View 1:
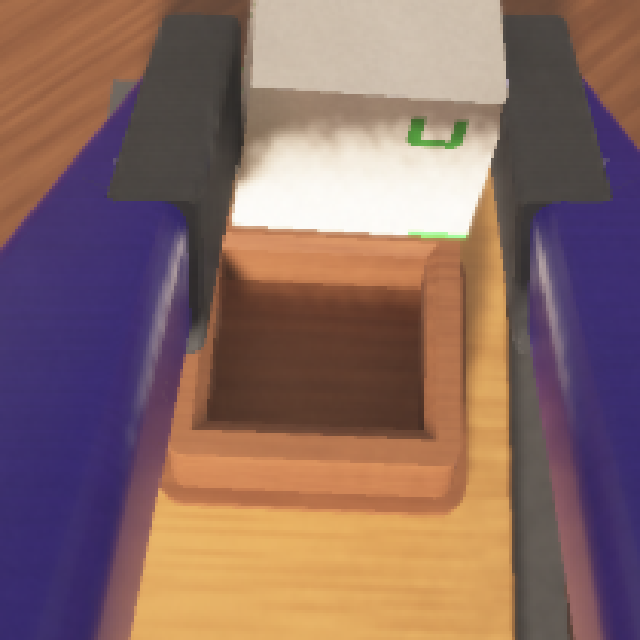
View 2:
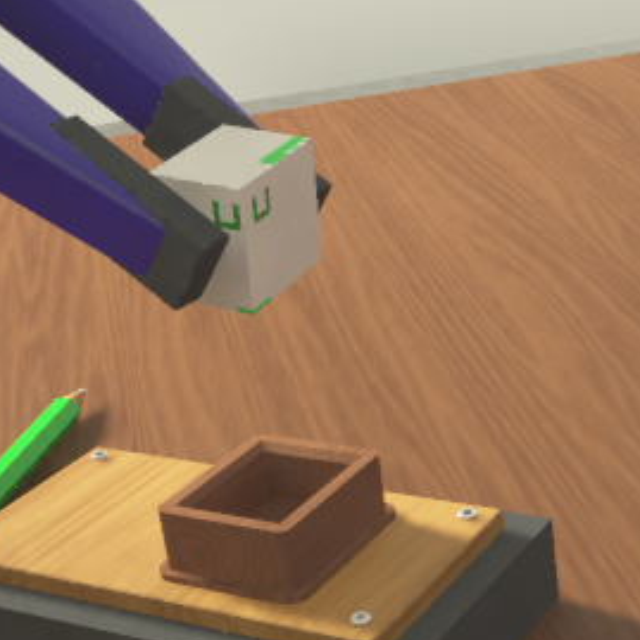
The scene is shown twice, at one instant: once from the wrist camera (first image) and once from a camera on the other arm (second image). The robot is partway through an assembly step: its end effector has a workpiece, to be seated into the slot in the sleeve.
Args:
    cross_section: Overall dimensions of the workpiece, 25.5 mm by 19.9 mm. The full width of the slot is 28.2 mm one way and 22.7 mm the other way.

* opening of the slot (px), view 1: [320, 331]
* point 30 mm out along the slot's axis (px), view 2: [247, 346]
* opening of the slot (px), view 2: [269, 479]
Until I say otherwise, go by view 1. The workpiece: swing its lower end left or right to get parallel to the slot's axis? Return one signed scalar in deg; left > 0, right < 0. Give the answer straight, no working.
-4.4
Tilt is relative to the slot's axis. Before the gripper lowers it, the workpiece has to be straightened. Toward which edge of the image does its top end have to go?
Left
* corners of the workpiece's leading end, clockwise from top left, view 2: [164, 296], [236, 242], [322, 259], [253, 315]
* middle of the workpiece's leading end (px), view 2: [244, 277]
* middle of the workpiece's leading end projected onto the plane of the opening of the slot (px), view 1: [338, 304]
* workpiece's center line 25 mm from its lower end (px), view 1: [379, 16]
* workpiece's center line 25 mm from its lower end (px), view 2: [231, 158]
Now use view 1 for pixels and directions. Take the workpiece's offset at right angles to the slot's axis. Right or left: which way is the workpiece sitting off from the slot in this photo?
right
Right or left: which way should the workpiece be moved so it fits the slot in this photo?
left
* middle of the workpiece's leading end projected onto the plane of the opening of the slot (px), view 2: [279, 487]
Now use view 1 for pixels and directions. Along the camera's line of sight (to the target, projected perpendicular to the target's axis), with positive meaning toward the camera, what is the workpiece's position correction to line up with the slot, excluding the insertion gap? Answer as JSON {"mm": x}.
{"mm": 4}
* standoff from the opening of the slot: 46 mm
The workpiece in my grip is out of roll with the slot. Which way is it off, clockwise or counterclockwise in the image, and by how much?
Counterclockwise, by 1.7°.
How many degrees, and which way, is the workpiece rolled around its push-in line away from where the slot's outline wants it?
1.7° counterclockwise.
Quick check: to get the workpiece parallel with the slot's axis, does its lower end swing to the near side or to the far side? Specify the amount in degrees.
far side, 6.9°
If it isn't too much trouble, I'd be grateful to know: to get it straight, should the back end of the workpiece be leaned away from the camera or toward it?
Toward
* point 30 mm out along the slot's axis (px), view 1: [325, 239]
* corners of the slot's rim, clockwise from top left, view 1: [222, 243], [426, 253], [424, 426], [205, 416]
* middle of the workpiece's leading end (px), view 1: [350, 150]
